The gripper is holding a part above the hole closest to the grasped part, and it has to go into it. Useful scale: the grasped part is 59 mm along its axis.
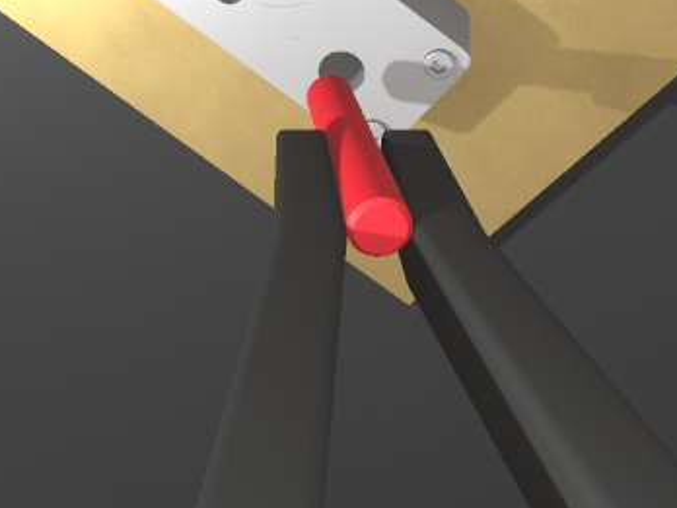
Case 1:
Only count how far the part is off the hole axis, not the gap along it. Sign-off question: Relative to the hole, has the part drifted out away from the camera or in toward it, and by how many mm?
In toward the camera, 2.0 mm
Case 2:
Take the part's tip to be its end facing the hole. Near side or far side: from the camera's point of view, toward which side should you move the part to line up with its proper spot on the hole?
Far side
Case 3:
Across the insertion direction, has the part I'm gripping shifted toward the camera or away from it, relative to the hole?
It has shifted toward the camera.
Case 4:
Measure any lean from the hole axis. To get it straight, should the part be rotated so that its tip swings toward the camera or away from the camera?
Toward the camera
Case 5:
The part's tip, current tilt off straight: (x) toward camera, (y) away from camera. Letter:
y
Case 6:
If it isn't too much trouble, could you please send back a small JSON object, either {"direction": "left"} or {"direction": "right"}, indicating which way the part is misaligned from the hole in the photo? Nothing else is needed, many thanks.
{"direction": "left"}
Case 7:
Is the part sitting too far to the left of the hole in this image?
Yes
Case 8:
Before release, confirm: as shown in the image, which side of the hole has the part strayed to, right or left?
Left
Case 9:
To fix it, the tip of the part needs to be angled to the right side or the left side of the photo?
It needs to be angled to the right side.
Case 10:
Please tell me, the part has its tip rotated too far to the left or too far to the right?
Too far to the left.
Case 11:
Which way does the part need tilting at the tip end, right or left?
Right
